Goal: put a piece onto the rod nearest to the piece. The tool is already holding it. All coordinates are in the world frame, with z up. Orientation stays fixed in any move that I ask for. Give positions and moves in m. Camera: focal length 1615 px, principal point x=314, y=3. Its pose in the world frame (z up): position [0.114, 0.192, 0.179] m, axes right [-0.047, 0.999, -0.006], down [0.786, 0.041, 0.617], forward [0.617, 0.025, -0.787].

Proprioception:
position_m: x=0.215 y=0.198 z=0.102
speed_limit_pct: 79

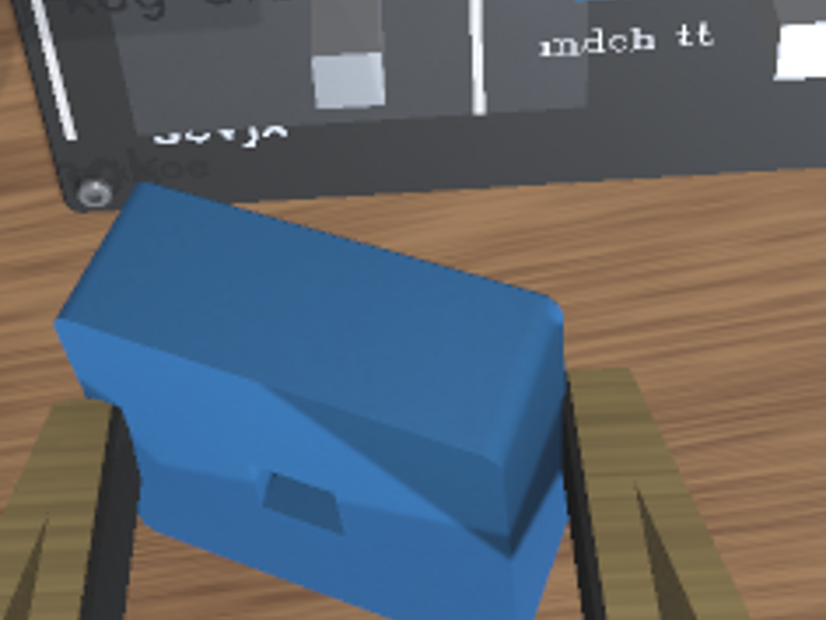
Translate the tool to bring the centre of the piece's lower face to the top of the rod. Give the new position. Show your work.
Now at x=0.215 y=0.198 z=0.102
Move by x=0.000 y=-0.001 z=-0.033
x: 0.215 + 0.000 = 0.215
y: 0.198 - 0.001 = 0.197
z: 0.102 - 0.033 = 0.069
Answer: x=0.215 y=0.197 z=0.069
